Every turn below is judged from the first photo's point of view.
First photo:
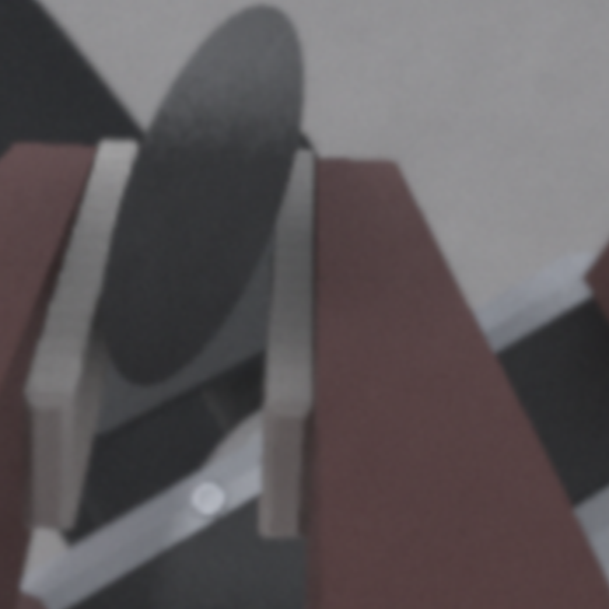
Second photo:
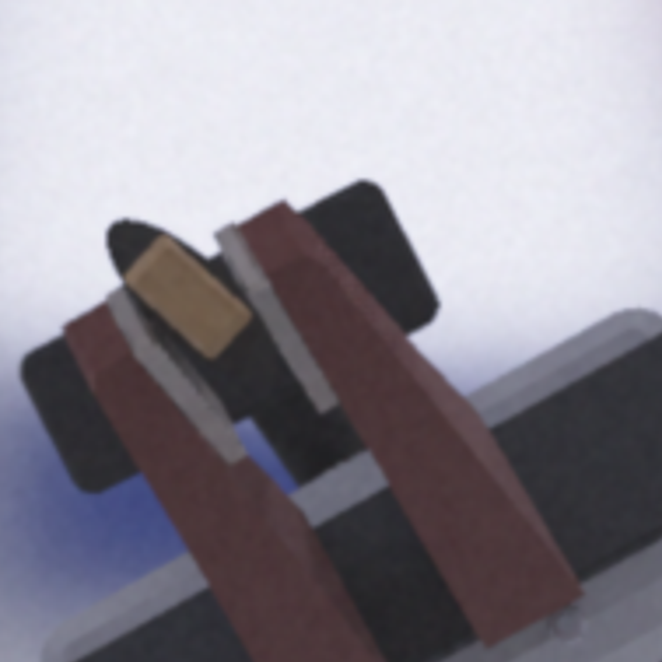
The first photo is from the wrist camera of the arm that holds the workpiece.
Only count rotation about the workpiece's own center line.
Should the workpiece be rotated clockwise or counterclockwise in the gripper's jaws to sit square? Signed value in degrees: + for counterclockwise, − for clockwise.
18
